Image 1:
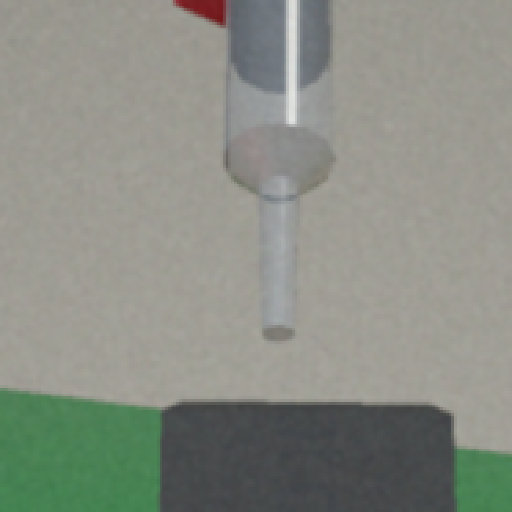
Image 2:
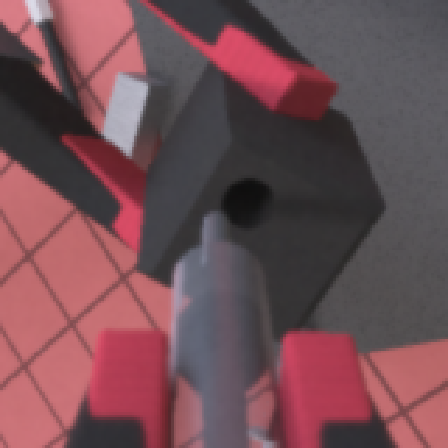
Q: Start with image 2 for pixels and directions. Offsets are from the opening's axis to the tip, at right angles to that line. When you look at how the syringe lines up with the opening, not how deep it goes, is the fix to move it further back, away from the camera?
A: Yes

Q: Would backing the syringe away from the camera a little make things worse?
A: No

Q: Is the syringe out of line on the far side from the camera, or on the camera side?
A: On the camera side, 0.9 mm.

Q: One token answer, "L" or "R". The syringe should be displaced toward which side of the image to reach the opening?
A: R

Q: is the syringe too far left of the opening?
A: yes

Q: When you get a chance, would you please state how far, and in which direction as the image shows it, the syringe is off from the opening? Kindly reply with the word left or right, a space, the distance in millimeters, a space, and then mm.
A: left 4.6 mm
